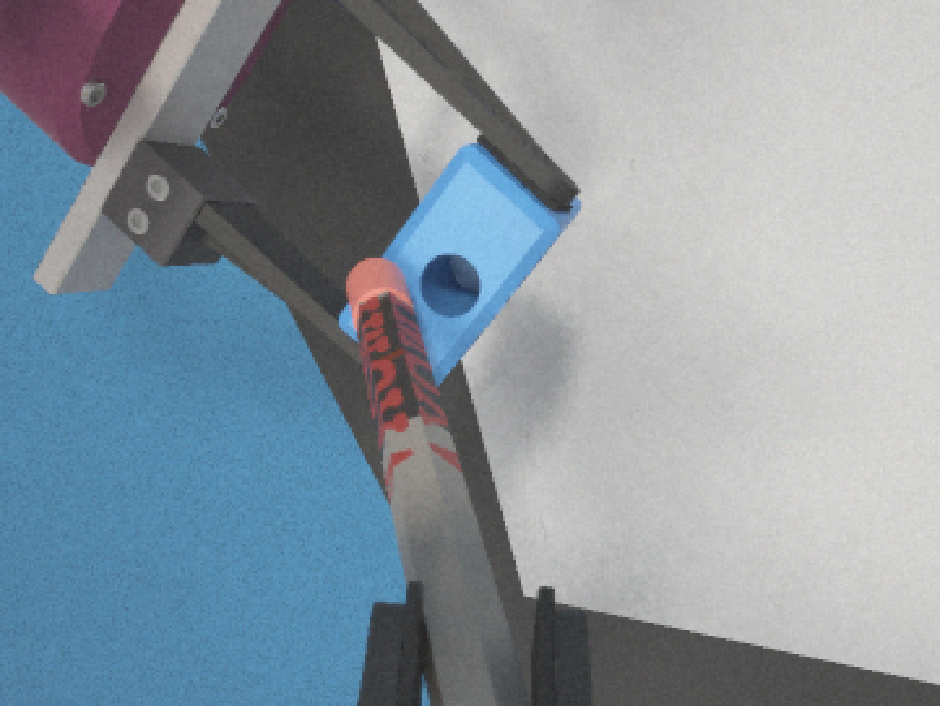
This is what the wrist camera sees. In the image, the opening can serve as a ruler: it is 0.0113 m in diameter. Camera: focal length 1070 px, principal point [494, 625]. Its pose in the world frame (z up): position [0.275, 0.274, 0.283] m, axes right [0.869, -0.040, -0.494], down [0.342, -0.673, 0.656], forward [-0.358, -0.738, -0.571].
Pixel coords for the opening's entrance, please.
[450, 285]
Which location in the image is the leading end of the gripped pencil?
[375, 284]
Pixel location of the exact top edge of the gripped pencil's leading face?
[375, 260]
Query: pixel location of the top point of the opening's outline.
[449, 253]
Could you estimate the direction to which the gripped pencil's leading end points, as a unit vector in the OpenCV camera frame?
[-0.18, -0.65, 0.74]
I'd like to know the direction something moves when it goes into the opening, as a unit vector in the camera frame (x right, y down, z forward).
[0.15, -0.43, 0.89]
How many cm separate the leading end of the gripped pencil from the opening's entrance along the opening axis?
Unclear when looking along the axis: probably 0.00 to 1.20 cm. A look from the side would help.
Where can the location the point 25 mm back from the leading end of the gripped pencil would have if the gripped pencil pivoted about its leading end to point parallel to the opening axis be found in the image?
[335, 308]
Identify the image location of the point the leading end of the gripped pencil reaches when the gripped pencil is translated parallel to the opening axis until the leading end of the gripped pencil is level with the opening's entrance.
[385, 278]
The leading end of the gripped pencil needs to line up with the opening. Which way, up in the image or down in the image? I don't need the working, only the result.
Down
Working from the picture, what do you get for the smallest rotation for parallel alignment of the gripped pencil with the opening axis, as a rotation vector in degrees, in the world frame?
[-11, -18, 12]
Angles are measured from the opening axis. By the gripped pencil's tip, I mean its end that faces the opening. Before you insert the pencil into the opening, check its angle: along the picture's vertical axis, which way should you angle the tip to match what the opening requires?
Down
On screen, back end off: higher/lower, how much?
Lower, 15°
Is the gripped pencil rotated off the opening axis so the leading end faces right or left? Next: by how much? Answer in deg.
19 deg left
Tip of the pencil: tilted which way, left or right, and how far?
19° to the left
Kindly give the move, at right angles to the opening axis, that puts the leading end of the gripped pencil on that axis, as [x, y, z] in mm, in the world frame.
[11.4, -0.8, -4.1]
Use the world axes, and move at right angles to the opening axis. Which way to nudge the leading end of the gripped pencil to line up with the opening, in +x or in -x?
+x
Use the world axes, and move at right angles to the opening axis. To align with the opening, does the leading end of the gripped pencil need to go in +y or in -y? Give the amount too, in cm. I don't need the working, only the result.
0.08 cm -y
